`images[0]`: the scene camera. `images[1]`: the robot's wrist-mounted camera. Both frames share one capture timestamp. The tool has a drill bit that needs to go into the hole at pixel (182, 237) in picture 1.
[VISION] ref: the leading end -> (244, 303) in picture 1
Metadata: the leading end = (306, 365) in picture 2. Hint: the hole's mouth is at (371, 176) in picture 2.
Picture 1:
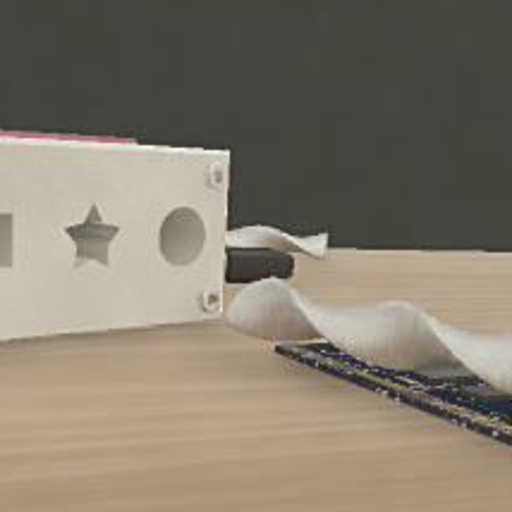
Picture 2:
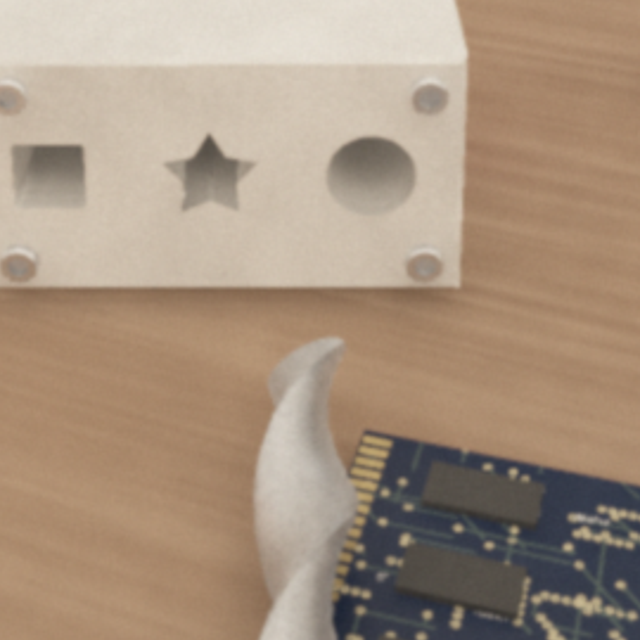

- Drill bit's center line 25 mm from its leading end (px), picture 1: (339, 323)
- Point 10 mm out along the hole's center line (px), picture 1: (213, 241)
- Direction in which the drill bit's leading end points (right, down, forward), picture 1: [-0.74, -0.15, 0.65]
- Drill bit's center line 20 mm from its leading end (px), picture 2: (306, 475)
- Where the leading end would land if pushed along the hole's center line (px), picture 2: (304, 234)
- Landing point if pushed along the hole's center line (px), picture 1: (145, 283)
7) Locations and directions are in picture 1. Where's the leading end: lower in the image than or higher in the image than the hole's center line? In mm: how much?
Lower, 11.3 mm
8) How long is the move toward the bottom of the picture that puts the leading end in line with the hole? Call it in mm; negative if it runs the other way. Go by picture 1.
-11.3
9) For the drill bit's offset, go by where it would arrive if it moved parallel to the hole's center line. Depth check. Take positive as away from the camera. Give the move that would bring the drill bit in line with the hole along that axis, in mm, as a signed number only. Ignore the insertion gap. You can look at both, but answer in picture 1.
+7.9
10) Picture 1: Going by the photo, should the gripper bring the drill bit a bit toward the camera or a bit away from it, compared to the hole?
A bit away from the camera, 7.9 mm.
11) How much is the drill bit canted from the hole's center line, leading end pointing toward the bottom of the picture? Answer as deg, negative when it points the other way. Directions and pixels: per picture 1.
0
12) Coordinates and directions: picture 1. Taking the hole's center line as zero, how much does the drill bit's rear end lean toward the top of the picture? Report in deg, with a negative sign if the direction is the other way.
0
